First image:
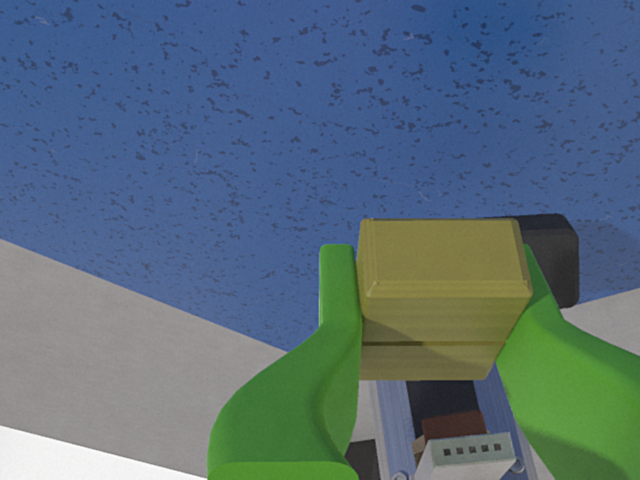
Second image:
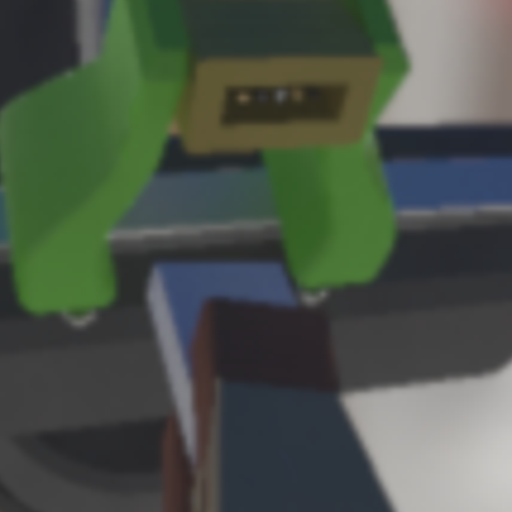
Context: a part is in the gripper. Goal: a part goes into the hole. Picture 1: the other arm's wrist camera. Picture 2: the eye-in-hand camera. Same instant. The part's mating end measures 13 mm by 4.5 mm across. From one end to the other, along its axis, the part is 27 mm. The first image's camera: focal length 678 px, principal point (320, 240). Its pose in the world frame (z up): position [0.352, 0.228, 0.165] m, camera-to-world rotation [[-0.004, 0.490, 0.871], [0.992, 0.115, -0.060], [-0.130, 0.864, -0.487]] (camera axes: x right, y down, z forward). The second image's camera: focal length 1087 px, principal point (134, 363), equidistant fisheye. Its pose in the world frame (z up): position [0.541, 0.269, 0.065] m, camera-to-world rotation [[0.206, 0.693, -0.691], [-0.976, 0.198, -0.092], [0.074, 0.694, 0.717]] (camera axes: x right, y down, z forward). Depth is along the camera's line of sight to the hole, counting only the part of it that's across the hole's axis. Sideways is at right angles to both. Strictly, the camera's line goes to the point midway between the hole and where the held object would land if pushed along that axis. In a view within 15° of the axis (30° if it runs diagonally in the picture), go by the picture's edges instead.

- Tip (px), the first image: (472, 449)
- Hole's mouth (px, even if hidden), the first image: (416, 344)
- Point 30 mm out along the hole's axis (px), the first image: (395, 412)
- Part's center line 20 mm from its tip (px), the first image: (454, 478)
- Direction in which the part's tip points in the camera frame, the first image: [-0.03, -0.52, -0.85]
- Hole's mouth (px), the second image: (284, 104)
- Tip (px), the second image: (213, 277)
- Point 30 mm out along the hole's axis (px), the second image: (392, 312)
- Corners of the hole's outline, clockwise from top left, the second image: (225, 87), (349, 83), (339, 121), (219, 126)
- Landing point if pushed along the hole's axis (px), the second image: (185, 202)
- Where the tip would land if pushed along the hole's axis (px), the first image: (488, 424)

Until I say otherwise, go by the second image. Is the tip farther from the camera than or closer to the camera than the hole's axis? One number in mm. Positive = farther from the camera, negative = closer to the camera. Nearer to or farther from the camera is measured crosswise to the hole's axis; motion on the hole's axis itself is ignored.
7.1

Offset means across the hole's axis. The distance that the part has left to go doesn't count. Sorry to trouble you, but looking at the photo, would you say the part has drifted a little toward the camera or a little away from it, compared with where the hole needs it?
away

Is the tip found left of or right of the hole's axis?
Left

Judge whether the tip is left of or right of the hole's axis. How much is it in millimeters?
Left, 13.9 mm

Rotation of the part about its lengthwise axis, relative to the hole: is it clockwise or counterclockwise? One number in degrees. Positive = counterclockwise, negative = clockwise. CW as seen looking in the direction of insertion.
-5

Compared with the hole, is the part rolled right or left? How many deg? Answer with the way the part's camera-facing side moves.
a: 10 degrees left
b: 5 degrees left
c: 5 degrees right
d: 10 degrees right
c

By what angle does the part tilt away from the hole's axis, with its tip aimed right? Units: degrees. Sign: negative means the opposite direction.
1

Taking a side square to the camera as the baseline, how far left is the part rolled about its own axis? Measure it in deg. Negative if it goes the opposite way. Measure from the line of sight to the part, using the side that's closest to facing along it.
-25

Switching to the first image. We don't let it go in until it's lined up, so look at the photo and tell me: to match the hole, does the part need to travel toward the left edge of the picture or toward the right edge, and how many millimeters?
Toward the left edge, 14.2 mm

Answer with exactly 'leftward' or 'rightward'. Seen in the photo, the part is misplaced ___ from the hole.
rightward
